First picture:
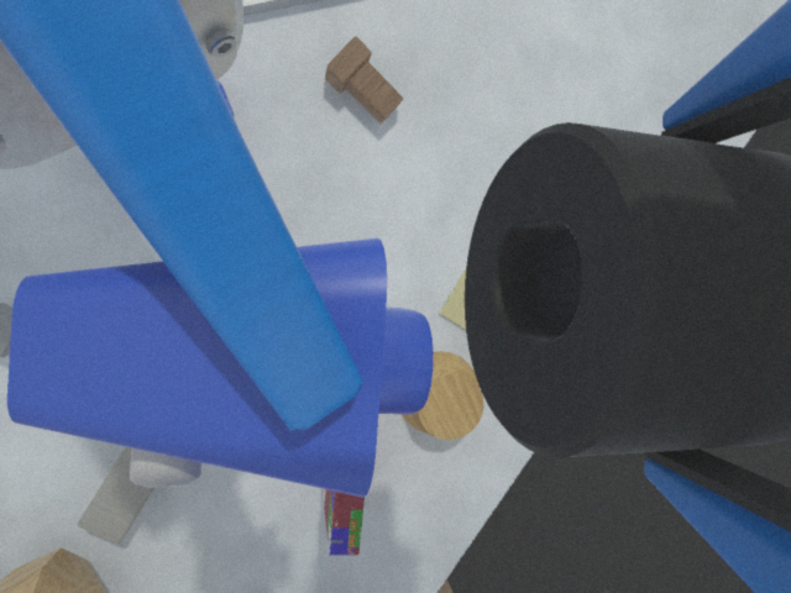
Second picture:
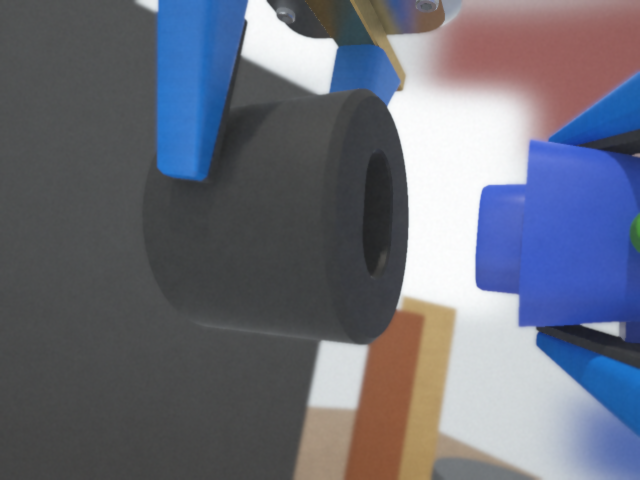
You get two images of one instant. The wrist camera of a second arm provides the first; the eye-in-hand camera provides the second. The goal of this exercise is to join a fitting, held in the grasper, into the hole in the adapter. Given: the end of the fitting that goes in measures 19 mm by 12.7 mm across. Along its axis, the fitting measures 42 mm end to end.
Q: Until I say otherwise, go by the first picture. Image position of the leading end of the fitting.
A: [411, 358]
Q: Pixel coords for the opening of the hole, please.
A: [529, 280]
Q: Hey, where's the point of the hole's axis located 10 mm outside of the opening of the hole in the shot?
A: [460, 277]
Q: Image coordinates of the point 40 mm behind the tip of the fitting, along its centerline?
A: [64, 345]
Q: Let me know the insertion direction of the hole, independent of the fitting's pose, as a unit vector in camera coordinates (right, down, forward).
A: [0.96, 0.03, 0.29]
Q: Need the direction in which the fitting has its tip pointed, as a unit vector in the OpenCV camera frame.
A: [0.97, 0.06, 0.25]
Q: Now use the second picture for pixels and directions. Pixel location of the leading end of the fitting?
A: [480, 237]
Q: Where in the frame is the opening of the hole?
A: [379, 214]
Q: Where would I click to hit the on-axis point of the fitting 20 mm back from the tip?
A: [615, 243]
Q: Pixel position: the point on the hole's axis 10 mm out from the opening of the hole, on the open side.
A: [439, 213]
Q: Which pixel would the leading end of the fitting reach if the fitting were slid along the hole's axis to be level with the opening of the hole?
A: [395, 236]
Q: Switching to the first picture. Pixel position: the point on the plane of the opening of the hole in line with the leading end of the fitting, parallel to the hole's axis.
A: [517, 358]
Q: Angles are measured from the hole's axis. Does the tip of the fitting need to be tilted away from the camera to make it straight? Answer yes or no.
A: yes
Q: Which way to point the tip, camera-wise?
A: Away from the camera.
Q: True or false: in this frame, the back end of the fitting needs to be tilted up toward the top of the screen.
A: False
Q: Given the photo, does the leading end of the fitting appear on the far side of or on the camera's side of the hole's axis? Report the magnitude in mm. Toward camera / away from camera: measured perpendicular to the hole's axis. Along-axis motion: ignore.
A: Far side, 2.8 mm
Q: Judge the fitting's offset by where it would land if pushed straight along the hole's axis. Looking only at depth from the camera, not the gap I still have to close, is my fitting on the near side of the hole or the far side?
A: It's on the far side.
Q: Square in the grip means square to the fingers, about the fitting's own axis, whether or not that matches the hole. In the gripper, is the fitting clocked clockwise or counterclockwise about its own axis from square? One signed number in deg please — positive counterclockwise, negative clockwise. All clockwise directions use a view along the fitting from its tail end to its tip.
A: -8
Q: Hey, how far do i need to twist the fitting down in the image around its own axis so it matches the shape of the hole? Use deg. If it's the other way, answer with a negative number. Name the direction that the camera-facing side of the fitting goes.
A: 0
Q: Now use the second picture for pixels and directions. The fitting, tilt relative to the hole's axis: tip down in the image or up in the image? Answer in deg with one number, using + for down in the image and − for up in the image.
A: -2
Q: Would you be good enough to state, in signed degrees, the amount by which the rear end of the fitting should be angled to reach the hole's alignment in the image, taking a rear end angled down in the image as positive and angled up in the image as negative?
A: -2°
